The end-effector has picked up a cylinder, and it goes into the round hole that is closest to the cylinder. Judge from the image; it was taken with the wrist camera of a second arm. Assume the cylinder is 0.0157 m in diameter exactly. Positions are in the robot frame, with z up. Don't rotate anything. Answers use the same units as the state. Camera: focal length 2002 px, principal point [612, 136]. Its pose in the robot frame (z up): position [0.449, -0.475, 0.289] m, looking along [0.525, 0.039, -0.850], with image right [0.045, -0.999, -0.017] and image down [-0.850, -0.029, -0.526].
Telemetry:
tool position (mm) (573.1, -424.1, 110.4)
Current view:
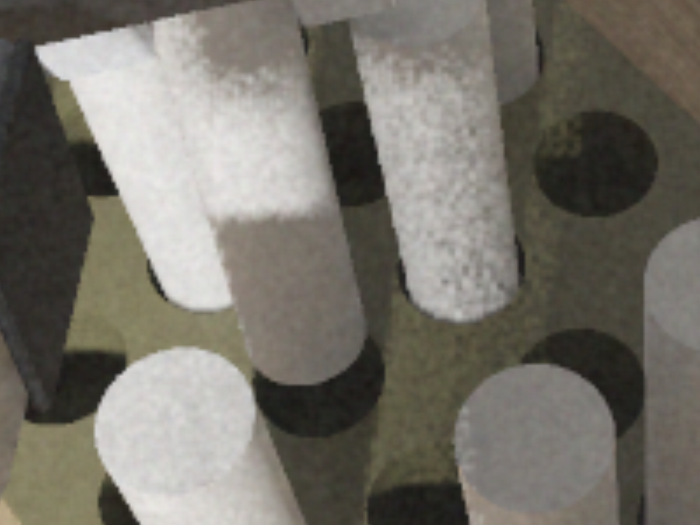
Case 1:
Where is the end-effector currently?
(573.1, -424.1, 110.4)
